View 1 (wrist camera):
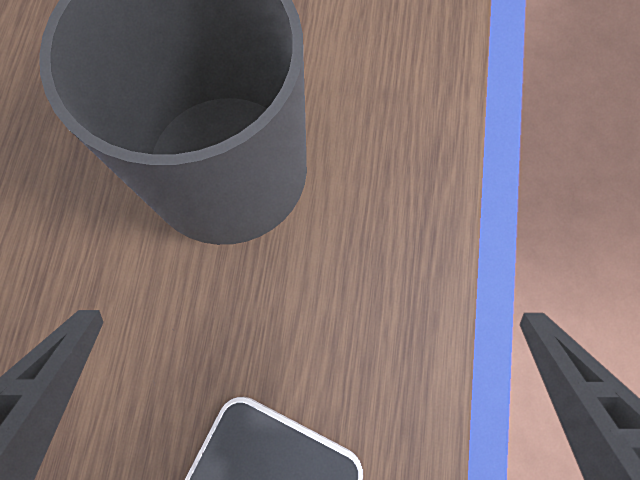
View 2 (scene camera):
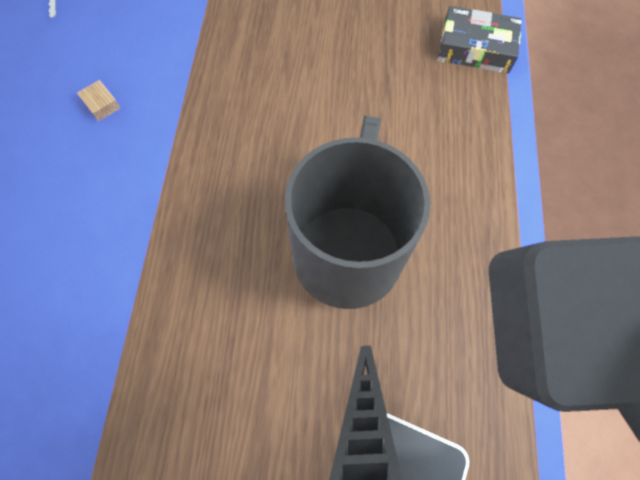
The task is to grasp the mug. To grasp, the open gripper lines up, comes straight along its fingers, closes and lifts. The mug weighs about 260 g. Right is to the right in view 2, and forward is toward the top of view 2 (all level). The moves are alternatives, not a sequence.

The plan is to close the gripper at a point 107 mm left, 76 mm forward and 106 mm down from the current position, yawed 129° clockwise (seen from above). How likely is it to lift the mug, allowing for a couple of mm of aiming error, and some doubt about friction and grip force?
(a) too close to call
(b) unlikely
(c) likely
b

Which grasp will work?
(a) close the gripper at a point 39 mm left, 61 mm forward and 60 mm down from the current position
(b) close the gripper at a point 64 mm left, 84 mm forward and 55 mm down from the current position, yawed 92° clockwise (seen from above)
(b)

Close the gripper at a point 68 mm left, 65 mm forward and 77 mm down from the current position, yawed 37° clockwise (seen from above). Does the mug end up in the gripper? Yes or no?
No

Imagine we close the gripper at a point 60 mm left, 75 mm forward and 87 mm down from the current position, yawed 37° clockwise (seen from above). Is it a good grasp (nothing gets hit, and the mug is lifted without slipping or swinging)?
Yes

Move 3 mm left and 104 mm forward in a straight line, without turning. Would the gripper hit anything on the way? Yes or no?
No

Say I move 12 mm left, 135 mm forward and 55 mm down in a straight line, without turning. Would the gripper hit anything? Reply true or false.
true

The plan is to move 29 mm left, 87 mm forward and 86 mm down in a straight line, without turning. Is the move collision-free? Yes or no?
No

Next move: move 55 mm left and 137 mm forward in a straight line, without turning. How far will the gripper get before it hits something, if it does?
All the way
